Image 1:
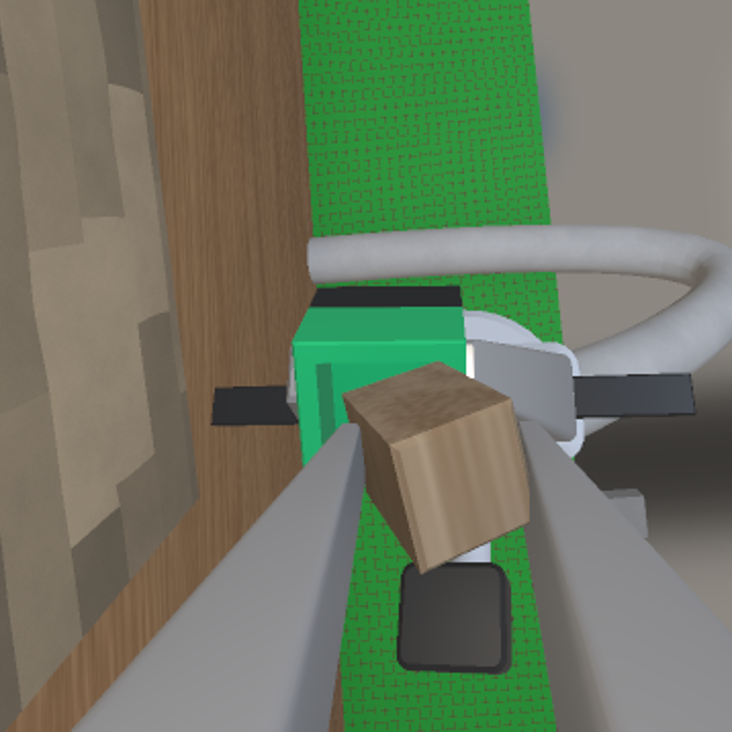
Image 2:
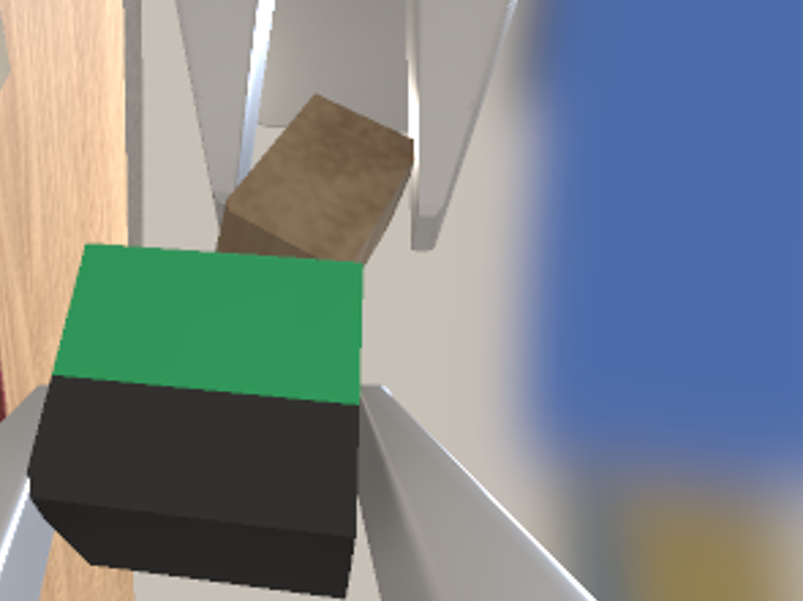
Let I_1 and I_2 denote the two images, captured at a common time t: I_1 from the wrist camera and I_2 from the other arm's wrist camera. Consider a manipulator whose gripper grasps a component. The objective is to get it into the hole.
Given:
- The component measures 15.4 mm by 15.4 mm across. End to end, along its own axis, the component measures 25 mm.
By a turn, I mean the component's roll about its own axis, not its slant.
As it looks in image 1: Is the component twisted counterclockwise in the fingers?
yes

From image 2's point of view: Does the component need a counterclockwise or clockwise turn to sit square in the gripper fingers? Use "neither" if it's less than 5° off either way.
counterclockwise

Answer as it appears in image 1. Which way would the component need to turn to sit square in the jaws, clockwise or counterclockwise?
clockwise

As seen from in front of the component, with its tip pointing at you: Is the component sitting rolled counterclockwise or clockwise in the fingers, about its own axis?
clockwise
